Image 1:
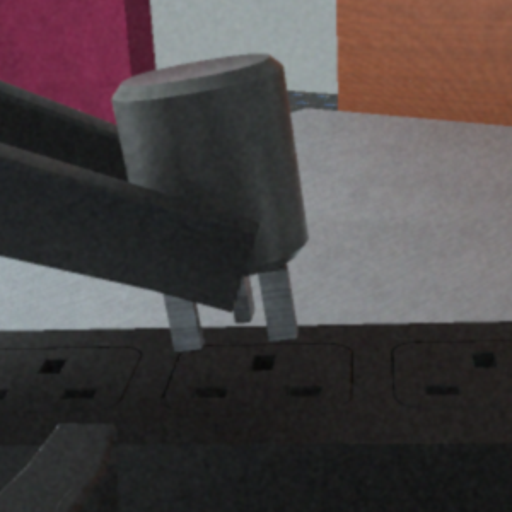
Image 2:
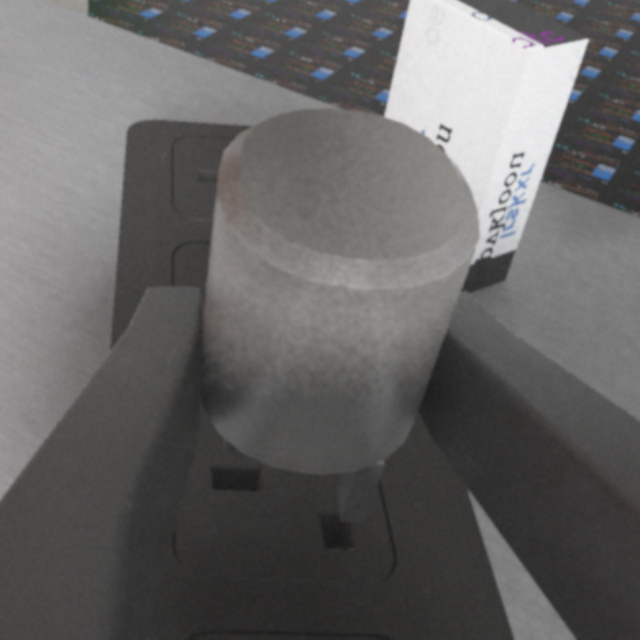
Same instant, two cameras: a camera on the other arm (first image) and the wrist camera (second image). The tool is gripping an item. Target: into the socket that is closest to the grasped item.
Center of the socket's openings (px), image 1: (260, 375)
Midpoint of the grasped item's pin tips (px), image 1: (241, 329)
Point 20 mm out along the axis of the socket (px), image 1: (256, 296)
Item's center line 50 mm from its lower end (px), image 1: (203, 115)
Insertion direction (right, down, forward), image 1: [0.07, 0.90, 0.43]
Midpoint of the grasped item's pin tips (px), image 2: (289, 450)
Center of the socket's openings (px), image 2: (277, 480)
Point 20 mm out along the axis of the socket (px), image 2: (293, 402)
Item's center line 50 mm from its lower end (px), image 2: (338, 233)
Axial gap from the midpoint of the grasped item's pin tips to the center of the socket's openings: 12.0 mm
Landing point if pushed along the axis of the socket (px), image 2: (280, 496)
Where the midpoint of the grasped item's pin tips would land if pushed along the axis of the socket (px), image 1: (244, 375)

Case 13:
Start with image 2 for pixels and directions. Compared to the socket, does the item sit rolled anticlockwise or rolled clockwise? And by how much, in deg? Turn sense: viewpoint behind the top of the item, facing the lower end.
Clockwise, 1.4°

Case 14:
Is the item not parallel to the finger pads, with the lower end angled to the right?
No

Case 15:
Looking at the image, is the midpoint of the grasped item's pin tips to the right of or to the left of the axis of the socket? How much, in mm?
Right, 1.1 mm

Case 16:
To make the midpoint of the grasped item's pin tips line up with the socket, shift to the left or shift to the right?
Left

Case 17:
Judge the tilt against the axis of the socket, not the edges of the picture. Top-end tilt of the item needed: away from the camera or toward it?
The top end needs tilting 6.4° away from the camera.

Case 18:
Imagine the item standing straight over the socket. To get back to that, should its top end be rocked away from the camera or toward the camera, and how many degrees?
Away from the camera, 6.4 degrees.

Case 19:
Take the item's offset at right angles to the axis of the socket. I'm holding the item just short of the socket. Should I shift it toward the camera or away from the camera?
I should shift it away from the camera.

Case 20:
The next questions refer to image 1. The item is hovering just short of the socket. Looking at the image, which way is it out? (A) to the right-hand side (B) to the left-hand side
B

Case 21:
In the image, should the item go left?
No
